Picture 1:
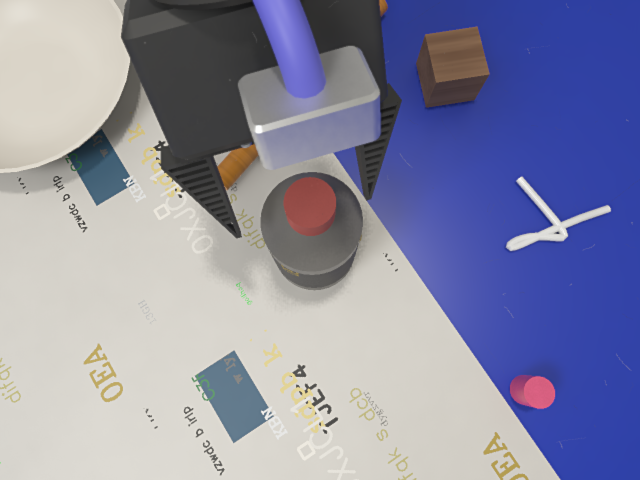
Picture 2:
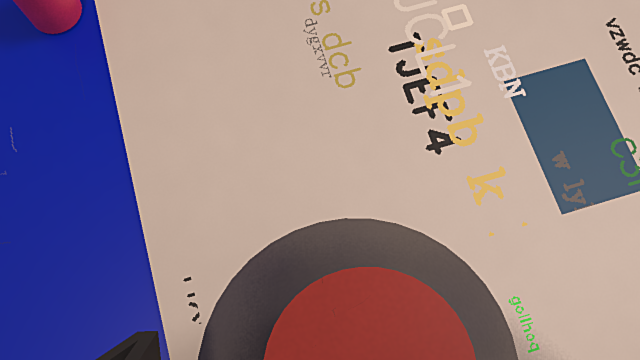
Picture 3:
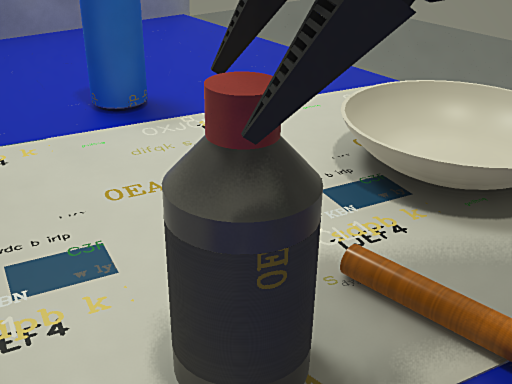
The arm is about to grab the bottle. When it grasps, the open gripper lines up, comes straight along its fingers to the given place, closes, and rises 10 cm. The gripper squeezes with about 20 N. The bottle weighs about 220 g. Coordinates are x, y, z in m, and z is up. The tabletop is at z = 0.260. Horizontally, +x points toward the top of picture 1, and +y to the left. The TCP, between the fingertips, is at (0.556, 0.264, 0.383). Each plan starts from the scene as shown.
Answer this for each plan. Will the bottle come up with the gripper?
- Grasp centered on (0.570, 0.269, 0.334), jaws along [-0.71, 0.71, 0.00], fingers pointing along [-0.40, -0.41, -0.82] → Yes.
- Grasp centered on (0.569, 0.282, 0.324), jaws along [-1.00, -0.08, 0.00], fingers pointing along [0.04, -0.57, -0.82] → No.
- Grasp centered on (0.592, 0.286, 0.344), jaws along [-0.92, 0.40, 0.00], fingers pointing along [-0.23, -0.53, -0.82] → No.
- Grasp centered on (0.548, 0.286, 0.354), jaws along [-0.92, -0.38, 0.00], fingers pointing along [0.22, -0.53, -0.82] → No.
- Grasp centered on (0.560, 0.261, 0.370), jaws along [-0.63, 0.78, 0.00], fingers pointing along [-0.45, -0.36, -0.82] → Yes.
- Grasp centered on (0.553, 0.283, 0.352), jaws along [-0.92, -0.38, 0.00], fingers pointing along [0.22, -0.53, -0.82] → No.
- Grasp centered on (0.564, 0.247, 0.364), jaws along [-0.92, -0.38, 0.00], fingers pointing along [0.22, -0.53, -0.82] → Yes.
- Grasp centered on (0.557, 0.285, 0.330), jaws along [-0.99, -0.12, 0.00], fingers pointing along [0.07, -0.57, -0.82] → No.
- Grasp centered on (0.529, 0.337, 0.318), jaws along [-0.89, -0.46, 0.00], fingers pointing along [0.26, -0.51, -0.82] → No.
